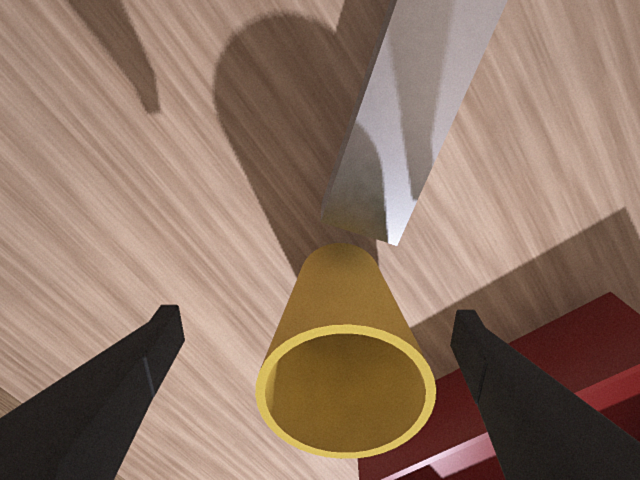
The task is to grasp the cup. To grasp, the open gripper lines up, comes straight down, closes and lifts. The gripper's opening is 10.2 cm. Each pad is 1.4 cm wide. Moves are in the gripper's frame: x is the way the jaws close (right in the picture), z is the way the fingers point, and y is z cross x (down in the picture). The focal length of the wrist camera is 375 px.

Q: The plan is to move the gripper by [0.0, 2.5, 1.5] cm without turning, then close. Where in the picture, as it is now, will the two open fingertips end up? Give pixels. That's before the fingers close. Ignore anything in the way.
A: [204, 348] and [434, 352]

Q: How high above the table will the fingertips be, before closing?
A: 5.4 cm

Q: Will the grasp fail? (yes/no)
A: no

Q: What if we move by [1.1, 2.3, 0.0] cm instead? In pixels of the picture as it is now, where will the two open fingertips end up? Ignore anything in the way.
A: [218, 369] and [472, 375]

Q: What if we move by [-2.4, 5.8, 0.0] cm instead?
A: [149, 429] and [379, 434]

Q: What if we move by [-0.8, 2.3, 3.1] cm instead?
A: [195, 323] and [408, 327]

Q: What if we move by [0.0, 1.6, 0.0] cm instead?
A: [188, 356] and [446, 361]

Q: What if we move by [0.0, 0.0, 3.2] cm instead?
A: [208, 279] and [431, 283]

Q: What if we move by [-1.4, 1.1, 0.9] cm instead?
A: [161, 331] and [407, 336]

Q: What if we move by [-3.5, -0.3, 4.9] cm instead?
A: [147, 256] and [352, 258]

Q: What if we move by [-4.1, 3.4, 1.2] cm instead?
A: [113, 367] and [340, 372]
